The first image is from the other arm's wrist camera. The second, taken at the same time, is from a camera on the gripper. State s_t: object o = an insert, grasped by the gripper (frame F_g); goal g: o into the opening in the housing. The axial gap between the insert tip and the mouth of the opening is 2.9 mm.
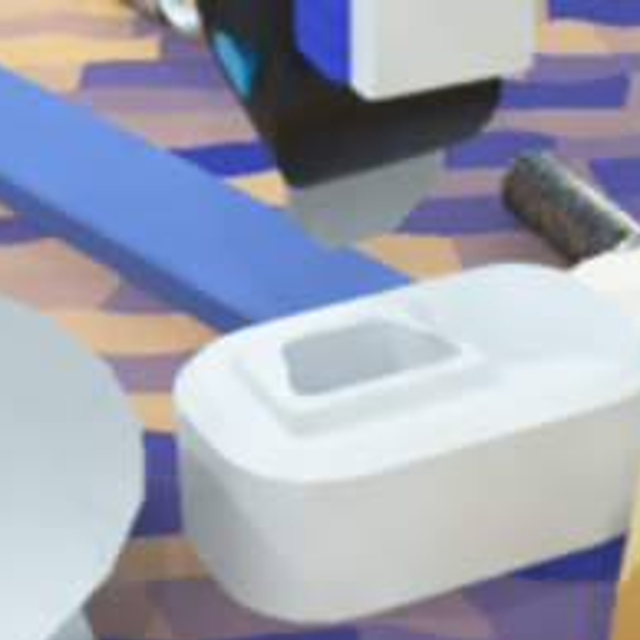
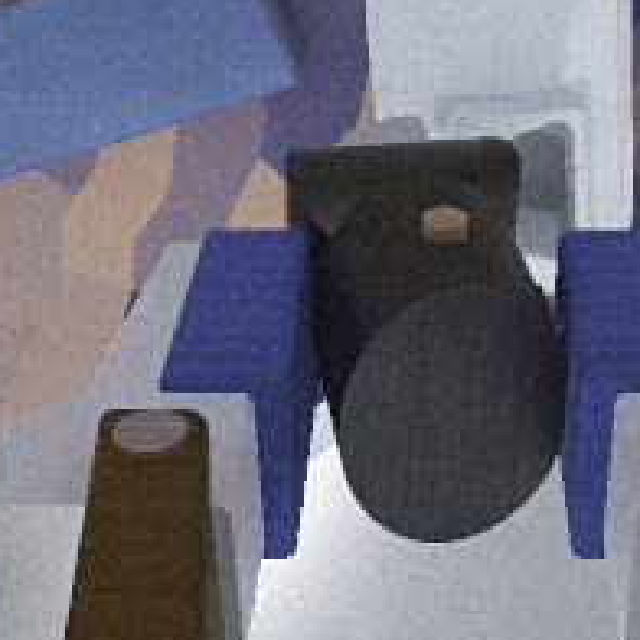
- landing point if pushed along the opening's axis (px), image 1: (353, 256)
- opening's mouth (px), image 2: (526, 196)
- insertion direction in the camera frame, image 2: [0.00, -0.53, 0.85]
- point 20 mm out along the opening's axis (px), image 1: (358, 131)
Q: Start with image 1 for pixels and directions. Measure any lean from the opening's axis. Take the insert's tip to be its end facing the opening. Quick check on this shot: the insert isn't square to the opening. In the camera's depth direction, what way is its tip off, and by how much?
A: Away from the camera, 13.6°
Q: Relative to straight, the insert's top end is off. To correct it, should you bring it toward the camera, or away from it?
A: away
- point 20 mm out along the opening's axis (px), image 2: (538, 291)
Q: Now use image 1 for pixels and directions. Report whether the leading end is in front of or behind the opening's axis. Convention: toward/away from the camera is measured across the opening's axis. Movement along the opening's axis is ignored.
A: behind
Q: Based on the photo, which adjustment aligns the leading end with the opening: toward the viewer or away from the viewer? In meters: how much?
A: 0.0176 m toward
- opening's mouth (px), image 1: (359, 350)
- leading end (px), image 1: (352, 227)
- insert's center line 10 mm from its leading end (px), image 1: (350, 138)
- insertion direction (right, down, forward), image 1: [0.05, 0.75, 0.66]
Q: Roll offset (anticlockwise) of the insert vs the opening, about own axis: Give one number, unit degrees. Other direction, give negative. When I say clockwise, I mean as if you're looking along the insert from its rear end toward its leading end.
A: -6.3
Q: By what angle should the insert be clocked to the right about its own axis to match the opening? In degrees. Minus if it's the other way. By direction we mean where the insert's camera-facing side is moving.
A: 6.3
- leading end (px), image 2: (363, 152)
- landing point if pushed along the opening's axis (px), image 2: (364, 140)
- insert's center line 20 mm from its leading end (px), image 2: (402, 264)
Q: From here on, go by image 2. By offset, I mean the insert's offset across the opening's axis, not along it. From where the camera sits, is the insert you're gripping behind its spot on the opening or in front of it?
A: In front
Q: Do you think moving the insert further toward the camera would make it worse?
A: Yes
